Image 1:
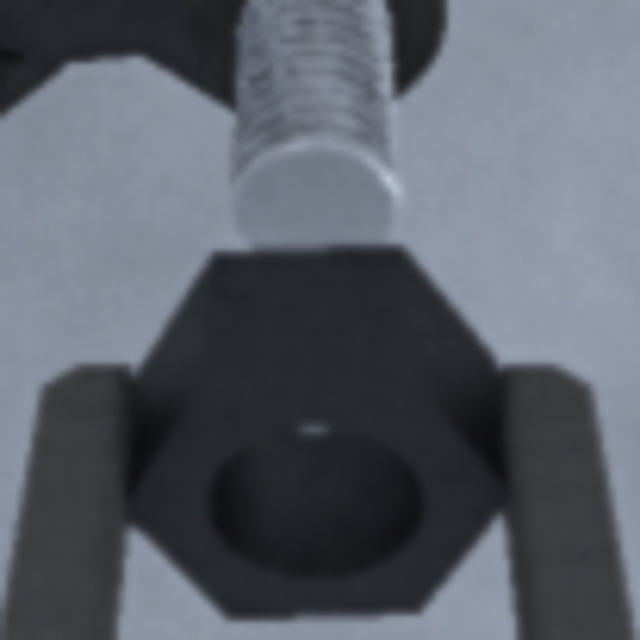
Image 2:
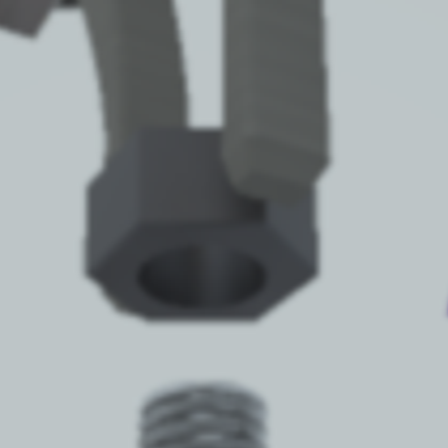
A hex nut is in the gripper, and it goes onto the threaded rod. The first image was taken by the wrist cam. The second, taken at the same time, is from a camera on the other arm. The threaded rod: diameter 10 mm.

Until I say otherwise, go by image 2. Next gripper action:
It's lined up and straight, so push it straight on.
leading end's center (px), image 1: (316, 361)
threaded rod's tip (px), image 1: (315, 210)
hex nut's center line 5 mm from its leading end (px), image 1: (316, 443)
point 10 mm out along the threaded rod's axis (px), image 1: (315, 349)
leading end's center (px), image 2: (202, 278)
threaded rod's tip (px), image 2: (202, 404)
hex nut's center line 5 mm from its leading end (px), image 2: (201, 223)
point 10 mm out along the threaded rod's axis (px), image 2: (202, 287)
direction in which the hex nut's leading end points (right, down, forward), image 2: [0.01, 0.94, -0.34]
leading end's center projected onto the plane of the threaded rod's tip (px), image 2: (202, 404)
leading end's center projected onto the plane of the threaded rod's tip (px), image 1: (316, 210)
